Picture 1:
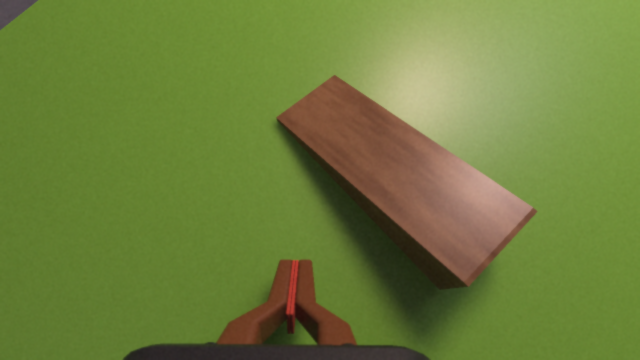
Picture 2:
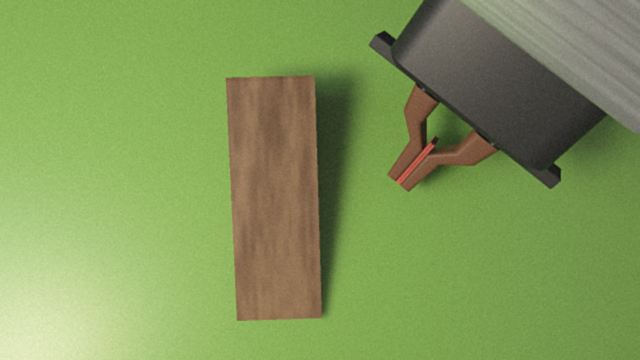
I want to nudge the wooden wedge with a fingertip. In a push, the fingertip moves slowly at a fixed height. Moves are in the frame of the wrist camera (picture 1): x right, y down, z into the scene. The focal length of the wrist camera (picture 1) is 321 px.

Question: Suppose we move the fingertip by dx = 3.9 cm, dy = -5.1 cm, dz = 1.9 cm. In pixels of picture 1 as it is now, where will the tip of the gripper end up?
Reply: (382, 150)

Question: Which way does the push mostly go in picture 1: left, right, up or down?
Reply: up

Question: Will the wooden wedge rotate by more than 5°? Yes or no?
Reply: Yes

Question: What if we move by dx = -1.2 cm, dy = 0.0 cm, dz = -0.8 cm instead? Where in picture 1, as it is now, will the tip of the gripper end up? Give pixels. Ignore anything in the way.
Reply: (262, 274)

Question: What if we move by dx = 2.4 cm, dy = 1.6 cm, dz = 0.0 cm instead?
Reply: (354, 306)

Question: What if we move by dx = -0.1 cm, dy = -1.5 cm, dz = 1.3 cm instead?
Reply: (296, 227)
